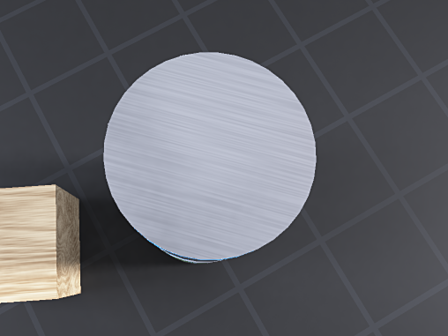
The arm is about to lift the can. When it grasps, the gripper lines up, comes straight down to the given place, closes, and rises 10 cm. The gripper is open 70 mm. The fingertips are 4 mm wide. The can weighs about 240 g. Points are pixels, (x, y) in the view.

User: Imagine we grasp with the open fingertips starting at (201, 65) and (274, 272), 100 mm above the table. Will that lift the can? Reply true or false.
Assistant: true
